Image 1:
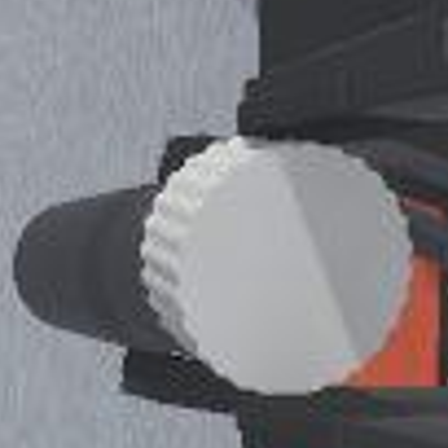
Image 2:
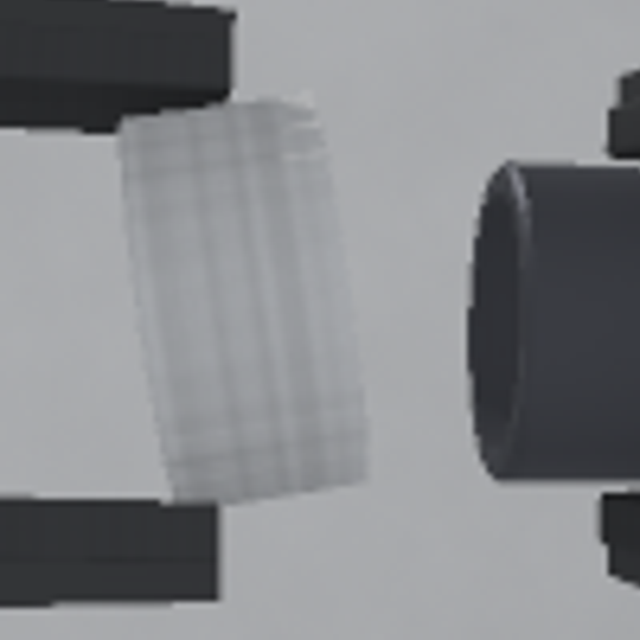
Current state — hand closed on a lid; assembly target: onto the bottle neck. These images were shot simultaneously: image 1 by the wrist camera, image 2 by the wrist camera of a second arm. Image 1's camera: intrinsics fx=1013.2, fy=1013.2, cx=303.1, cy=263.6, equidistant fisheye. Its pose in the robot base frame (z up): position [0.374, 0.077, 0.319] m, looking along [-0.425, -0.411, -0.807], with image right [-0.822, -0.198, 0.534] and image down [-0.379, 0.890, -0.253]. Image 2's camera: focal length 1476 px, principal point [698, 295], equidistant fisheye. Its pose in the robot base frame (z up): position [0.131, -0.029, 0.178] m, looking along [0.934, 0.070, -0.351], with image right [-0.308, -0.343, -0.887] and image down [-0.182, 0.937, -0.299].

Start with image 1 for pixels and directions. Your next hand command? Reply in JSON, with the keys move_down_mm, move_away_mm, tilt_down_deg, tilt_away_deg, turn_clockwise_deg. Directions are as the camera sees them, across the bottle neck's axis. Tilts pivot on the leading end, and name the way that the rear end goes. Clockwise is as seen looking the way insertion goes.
{"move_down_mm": 3.5, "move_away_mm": -0.3, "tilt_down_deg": -10, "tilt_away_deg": 2, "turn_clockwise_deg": 0}
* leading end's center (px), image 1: [253, 252]
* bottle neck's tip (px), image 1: [214, 269]
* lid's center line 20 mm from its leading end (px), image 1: [296, 270]
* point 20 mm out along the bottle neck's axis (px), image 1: [254, 270]
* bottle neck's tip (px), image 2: [494, 322]
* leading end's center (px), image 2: [333, 288]
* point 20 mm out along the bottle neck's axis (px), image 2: [324, 318]
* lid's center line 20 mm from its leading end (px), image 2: [163, 314]
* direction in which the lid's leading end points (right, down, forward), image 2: [0.94, -0.15, 0.32]
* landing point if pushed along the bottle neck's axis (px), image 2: [494, 293]
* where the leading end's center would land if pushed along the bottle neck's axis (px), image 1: [215, 252]
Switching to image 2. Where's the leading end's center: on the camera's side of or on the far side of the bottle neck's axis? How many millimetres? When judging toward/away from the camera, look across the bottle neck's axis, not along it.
far side, 0.4 mm
